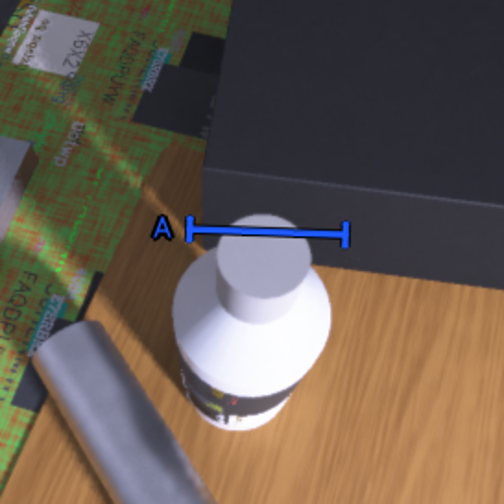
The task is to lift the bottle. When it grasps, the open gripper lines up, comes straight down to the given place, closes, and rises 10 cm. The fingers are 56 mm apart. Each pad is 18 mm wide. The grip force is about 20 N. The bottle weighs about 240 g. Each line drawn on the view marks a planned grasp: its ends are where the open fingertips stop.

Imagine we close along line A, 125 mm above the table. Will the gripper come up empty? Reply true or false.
true
